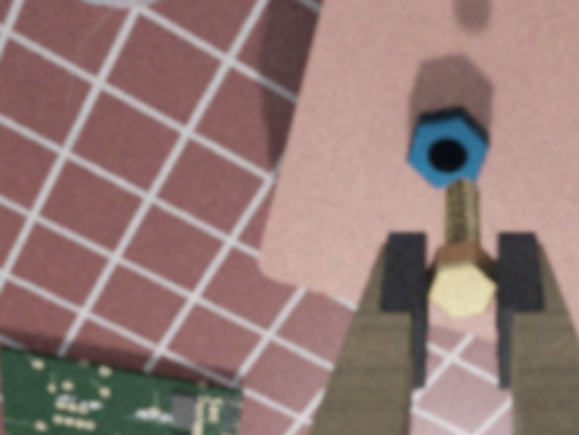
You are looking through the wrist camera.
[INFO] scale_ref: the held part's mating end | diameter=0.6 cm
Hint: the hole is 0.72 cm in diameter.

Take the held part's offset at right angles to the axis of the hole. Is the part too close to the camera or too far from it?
Too far
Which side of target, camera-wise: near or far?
Far.
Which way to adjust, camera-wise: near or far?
Near.
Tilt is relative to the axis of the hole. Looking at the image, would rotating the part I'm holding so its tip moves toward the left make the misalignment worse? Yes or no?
Yes
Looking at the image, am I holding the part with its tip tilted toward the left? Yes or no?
Yes
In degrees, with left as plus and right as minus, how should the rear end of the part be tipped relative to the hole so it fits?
+2°
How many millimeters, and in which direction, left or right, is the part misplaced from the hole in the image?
3.0 mm, right
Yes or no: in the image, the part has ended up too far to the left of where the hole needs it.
No
